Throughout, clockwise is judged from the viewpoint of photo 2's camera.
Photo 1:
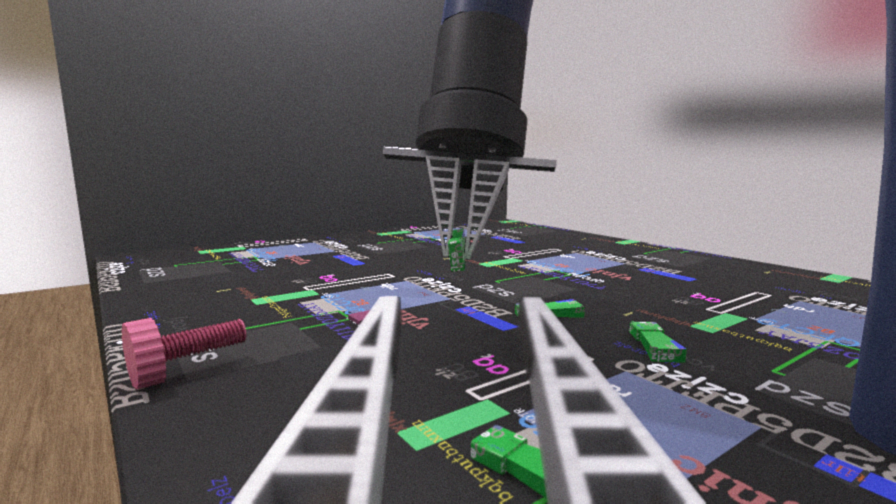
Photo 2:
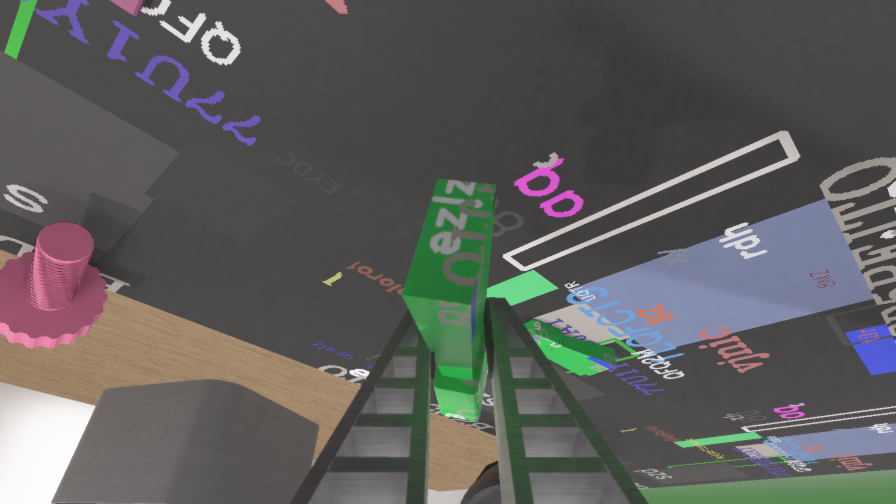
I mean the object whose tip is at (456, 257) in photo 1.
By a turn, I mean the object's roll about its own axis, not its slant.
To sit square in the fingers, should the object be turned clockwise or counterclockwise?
Counterclockwise
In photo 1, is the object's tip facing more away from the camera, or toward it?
Toward
